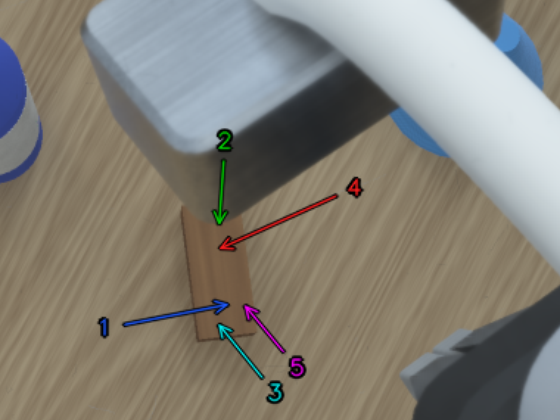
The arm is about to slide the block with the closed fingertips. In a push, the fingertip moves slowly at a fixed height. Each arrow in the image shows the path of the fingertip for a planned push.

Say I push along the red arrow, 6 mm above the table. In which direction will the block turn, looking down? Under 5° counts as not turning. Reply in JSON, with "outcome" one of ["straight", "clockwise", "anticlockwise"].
{"outcome": "anticlockwise"}
